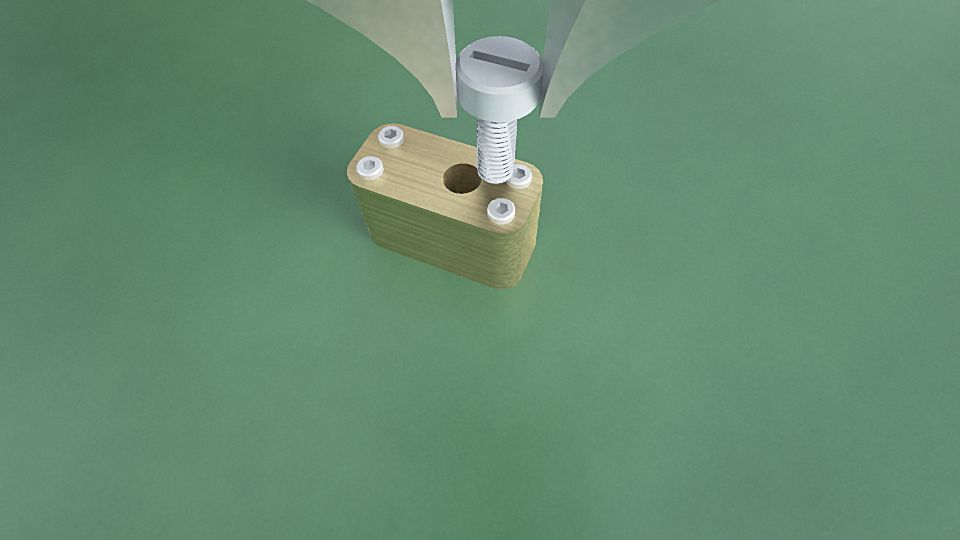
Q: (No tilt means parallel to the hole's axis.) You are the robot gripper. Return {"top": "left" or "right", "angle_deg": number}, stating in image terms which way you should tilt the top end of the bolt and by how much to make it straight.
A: {"top": "left", "angle_deg": 2}
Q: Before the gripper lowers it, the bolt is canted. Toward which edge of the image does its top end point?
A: Right
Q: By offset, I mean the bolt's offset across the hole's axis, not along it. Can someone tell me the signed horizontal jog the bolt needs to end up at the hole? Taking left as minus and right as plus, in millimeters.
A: -7.3 mm
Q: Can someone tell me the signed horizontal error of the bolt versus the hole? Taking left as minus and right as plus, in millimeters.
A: +7.3 mm
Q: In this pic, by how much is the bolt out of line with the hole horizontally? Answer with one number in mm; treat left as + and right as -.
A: -7.3 mm
